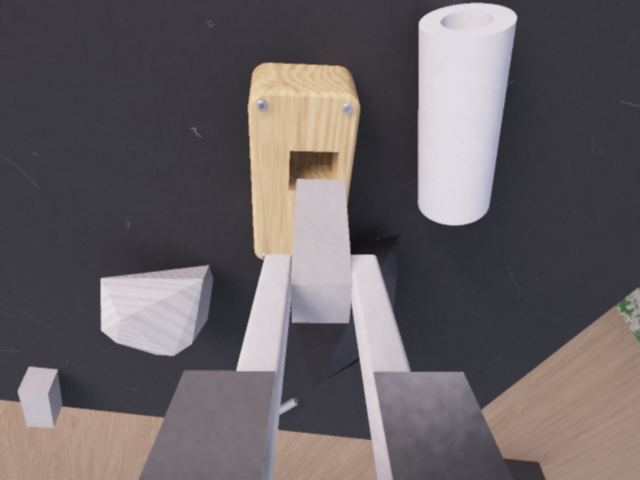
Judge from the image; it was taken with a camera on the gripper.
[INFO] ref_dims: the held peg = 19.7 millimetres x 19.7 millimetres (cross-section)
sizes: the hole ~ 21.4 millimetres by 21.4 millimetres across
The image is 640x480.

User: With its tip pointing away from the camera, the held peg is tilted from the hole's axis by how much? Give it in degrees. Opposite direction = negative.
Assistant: 1.5
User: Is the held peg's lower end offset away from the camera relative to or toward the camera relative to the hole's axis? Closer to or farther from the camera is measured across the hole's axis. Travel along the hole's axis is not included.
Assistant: away
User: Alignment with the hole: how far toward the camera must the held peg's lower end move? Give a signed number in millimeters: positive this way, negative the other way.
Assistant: 3.9
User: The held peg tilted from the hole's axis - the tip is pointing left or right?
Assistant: right
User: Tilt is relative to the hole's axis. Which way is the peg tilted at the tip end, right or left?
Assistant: Right
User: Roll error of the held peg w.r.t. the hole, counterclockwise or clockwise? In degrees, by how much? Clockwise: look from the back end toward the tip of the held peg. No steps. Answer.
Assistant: counterclockwise, 2.9°
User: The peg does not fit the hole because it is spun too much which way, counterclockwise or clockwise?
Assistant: counterclockwise
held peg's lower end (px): (320, 198)
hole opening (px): (313, 171)
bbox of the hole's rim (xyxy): [288, 150, 339, 191]
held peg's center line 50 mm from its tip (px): (320, 286)
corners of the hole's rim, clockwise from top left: (289, 150), (339, 151), (334, 191), (288, 190)
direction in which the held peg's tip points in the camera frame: [0.00, -0.67, 0.74]
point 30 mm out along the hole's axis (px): (316, 215)
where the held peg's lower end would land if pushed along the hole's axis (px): (318, 178)
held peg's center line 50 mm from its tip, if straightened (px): (328, 288)
